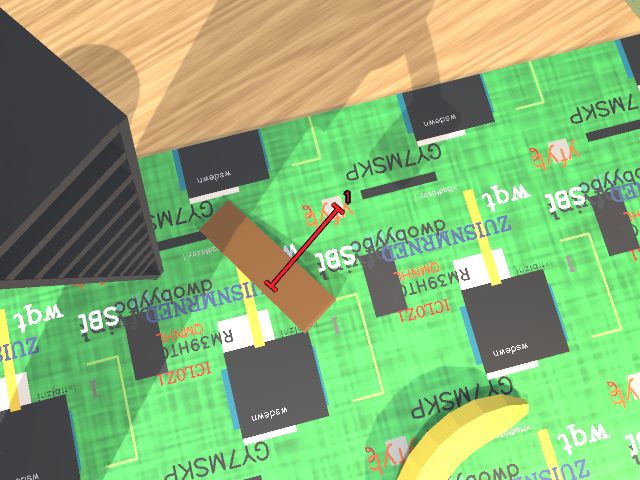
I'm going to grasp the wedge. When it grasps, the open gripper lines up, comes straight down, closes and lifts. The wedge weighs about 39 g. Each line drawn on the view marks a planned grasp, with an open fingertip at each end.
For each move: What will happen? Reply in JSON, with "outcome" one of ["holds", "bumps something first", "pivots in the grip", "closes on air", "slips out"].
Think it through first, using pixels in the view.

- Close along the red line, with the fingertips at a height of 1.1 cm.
Open fingertips: (271, 286) and (338, 208)
Way in: a finger hits the wedge at (273, 289).
Answer: {"outcome": "bumps something first"}
